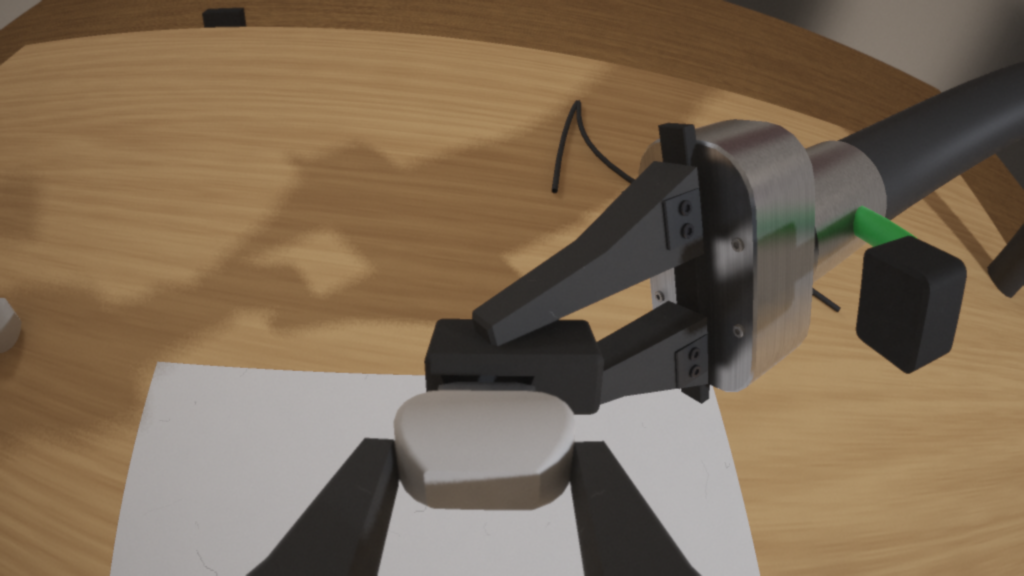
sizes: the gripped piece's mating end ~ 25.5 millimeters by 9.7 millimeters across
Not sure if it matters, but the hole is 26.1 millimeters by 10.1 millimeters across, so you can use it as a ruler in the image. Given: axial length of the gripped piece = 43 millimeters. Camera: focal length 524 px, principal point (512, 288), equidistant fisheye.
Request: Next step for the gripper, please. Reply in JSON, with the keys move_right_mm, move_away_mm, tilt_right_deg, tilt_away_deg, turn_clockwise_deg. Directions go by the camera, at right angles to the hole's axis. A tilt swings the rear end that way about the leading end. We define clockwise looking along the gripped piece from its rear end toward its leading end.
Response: {"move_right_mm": 0.0, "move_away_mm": 0.0, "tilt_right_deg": 0, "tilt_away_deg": 0, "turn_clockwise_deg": 0}
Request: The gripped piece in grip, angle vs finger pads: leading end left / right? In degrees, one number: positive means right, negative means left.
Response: 0.0
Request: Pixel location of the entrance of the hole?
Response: (487, 391)
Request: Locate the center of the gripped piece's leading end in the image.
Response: (487, 391)
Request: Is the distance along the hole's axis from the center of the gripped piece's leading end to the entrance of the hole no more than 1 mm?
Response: yes
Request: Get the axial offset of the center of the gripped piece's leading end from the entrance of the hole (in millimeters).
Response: 0.1
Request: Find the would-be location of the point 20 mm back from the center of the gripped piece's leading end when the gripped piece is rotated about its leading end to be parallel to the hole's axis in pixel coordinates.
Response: (485, 431)
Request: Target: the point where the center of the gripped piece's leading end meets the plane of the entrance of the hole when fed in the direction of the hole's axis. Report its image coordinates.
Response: (487, 391)
